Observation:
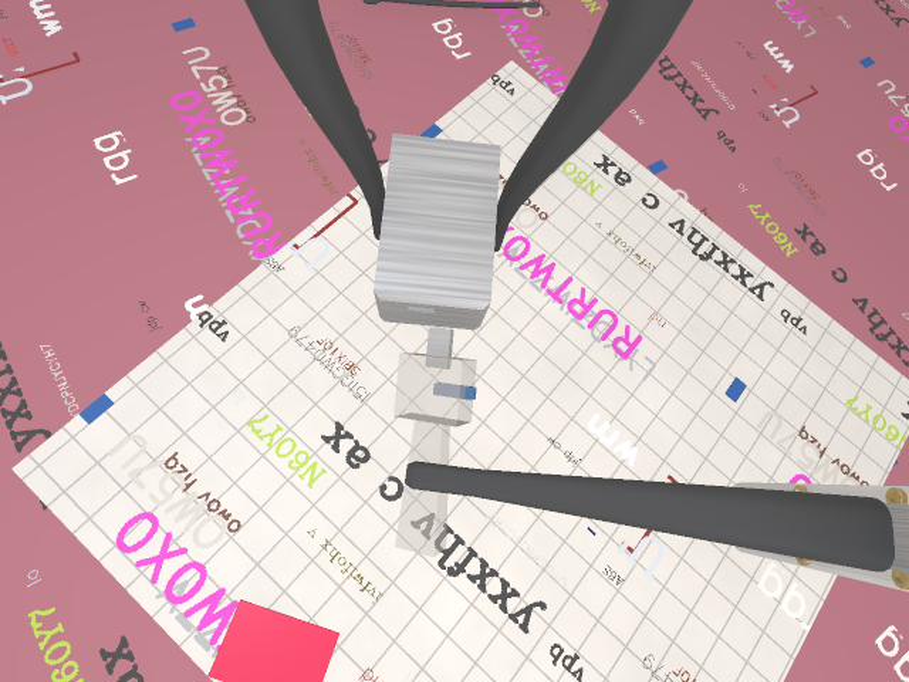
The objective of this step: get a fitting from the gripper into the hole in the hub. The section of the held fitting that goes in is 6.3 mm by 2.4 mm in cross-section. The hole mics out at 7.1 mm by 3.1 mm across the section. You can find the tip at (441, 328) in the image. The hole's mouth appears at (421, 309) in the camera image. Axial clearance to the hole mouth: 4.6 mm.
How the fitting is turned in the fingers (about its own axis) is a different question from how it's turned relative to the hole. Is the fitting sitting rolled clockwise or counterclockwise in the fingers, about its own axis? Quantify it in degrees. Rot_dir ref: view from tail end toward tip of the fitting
Unclear from this view: somewhere between 16 deg counterclockwise and 44 deg counterclockwise. I'd look again from closer, or from another side.

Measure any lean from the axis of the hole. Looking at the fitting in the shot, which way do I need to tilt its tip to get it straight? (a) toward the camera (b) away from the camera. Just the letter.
b

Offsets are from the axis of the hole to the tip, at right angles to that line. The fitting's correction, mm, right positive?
-5.8 mm

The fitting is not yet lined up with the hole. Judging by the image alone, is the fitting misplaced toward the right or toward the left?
Toward the right

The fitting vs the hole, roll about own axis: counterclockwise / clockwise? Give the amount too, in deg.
Can't tell exactly from this view: somewhere between 8 deg counterclockwise and 36 deg counterclockwise. I'd look again from closer, or from another side.
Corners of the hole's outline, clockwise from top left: (408, 306), (434, 309), (434, 312), (408, 310)
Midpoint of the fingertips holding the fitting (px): (406, 473)
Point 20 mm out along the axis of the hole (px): (414, 383)
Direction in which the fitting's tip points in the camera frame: [0.09, -1.00, -0.01]
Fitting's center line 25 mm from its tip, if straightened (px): (433, 422)
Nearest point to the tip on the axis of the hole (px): (419, 325)
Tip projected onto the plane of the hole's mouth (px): (442, 311)
